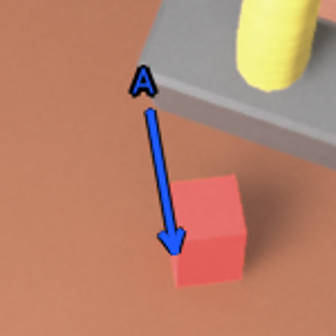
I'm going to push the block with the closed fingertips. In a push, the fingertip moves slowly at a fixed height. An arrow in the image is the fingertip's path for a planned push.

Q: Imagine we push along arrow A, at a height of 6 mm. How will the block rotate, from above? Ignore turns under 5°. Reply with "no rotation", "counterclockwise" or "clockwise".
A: counterclockwise

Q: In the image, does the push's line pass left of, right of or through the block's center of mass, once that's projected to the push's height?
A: Left of it

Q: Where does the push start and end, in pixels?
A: From (150, 112) to (174, 250)
